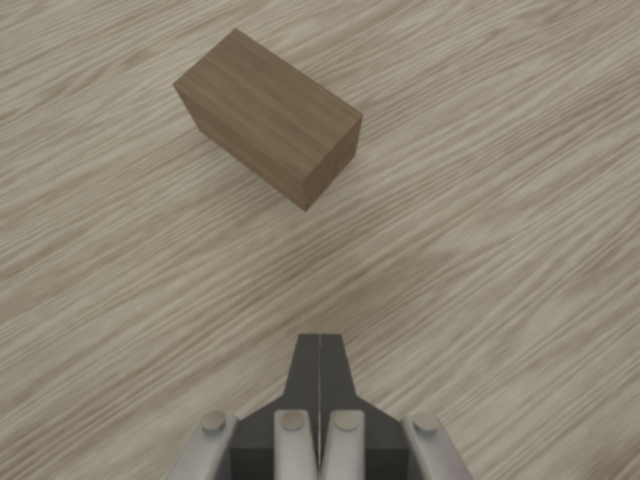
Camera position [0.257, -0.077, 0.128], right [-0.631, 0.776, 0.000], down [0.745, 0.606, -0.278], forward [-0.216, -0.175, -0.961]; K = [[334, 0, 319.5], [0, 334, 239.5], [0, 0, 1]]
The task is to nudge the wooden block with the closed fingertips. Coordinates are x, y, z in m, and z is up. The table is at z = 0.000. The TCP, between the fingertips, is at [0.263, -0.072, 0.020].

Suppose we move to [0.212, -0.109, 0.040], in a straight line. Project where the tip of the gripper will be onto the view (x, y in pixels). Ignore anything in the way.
[331, 146]

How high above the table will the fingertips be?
0.040 m

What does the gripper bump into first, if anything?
Nothing
